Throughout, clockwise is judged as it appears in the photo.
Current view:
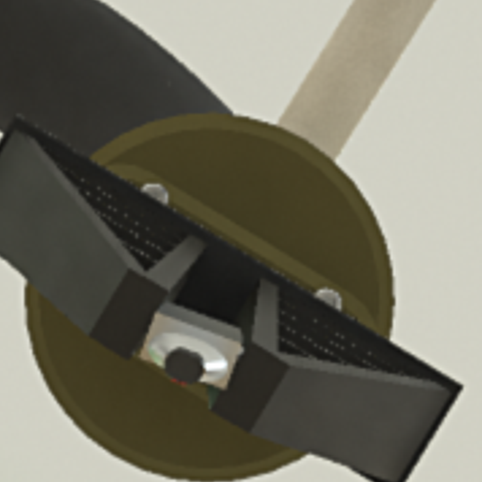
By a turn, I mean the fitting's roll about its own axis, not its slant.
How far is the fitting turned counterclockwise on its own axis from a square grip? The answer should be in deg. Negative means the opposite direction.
10.9
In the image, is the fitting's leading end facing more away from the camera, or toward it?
Toward
